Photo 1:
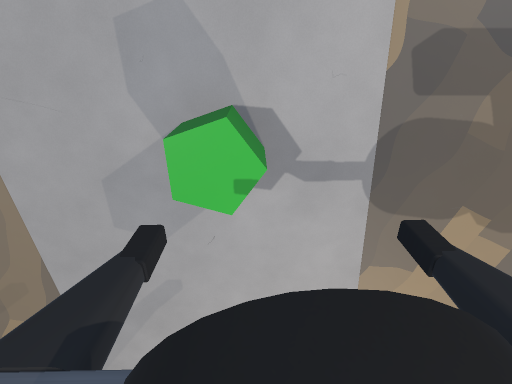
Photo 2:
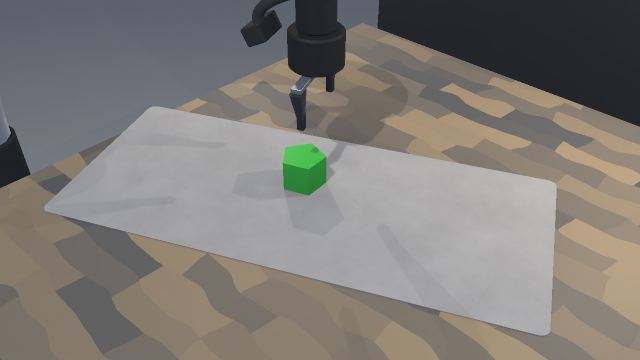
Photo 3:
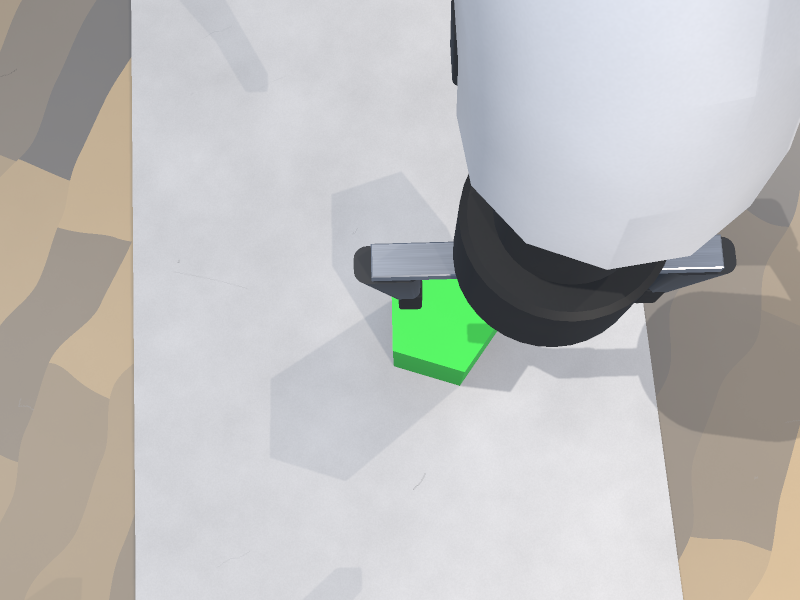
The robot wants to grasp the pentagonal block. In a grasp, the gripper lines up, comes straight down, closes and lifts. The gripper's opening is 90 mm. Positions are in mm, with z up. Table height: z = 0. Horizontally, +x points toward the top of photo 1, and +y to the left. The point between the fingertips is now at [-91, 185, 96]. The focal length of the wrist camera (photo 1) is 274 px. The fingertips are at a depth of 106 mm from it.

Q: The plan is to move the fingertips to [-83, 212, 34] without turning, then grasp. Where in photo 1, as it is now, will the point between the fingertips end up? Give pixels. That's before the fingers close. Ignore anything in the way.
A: [225, 160]

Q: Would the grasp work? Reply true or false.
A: true

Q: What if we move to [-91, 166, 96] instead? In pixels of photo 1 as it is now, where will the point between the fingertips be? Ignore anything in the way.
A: [330, 231]

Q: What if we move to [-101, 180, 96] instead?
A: [294, 251]

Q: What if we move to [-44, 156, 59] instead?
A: [344, 91]

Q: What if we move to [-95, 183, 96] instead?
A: [285, 239]
